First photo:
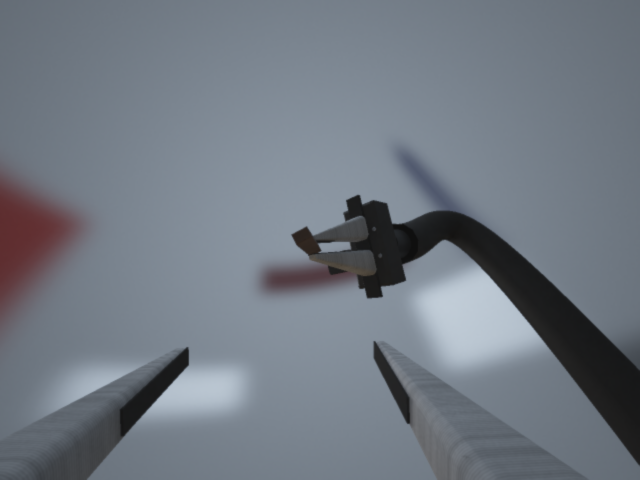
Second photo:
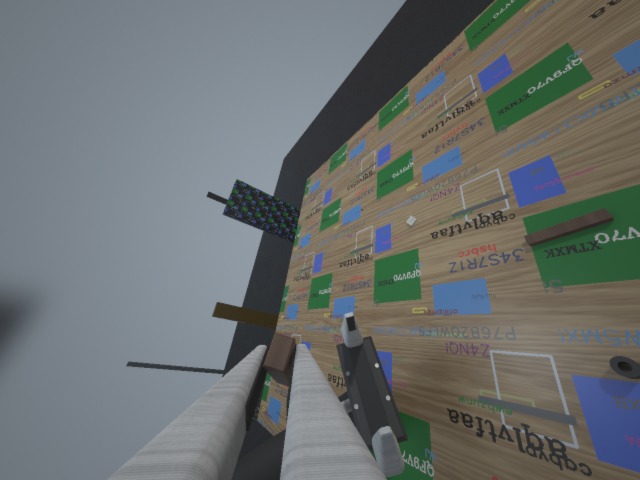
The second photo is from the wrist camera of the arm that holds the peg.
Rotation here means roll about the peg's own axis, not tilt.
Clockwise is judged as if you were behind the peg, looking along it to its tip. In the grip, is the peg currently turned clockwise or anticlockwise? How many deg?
clockwise, 17°
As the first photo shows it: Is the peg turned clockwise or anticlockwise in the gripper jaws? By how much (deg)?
anticlockwise, 17°
